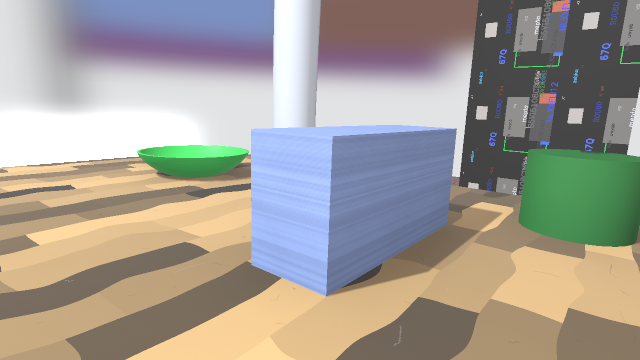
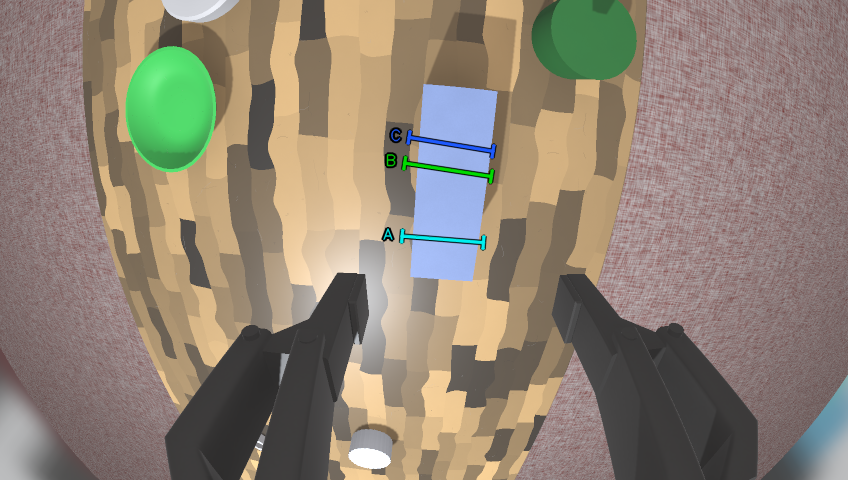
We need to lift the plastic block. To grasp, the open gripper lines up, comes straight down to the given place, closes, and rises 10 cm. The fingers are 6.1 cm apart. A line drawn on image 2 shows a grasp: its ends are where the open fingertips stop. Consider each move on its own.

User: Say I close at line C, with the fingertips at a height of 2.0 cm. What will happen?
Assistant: It's held firmly, and lifts cleanly.

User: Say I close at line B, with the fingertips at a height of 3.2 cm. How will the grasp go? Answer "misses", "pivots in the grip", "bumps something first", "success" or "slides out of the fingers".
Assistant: success
